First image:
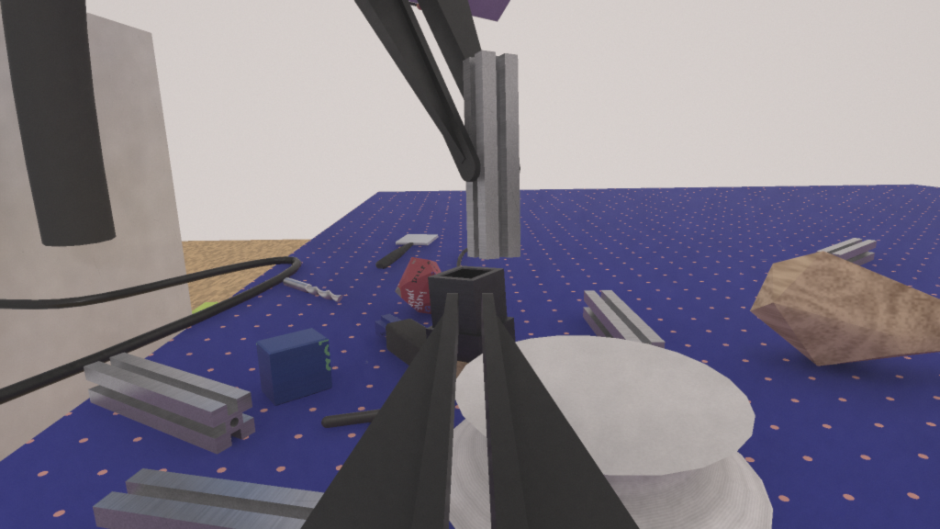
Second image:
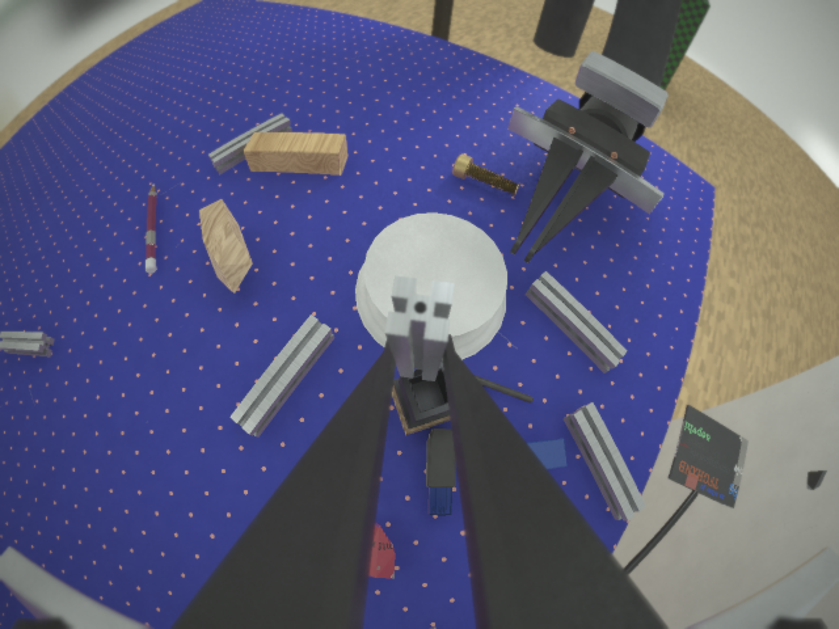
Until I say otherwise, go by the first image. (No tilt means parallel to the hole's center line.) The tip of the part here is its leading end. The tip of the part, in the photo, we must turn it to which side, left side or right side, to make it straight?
right

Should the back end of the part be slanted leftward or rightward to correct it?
It should be slanted leftward.

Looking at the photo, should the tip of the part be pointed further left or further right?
It should be pointed further right.

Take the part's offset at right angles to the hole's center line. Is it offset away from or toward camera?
Toward

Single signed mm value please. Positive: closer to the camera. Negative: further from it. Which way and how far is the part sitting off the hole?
5.7

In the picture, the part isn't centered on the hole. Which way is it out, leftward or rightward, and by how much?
Rightward, 11.3 mm

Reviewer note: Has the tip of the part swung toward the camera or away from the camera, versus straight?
The tip has swung 5° toward the camera.
